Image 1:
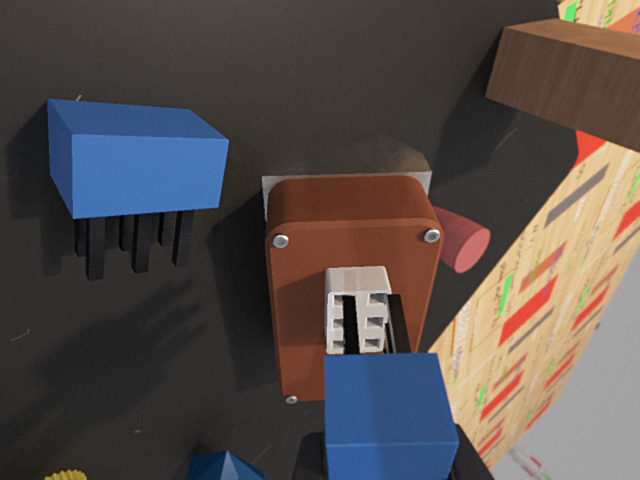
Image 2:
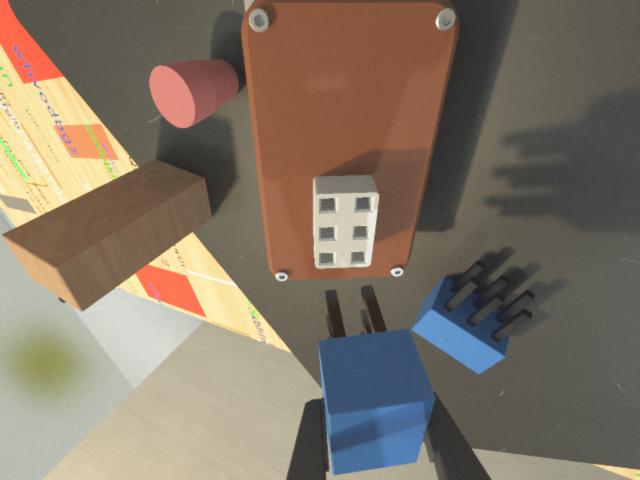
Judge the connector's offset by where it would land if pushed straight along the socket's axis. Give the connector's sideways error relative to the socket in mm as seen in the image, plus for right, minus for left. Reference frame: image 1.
+3.7 mm

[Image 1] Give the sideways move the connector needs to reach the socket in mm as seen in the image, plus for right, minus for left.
-3.7 mm

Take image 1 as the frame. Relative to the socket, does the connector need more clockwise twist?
Yes.

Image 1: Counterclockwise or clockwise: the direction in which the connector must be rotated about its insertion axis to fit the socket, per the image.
clockwise

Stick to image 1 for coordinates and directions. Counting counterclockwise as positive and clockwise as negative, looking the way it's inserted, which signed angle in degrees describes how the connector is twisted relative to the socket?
3°

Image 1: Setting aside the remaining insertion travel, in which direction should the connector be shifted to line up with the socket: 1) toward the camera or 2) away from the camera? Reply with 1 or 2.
2

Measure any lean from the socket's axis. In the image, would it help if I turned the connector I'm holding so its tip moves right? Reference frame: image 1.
No

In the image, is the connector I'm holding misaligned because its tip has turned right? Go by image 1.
Yes

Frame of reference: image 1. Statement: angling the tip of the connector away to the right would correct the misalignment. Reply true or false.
false
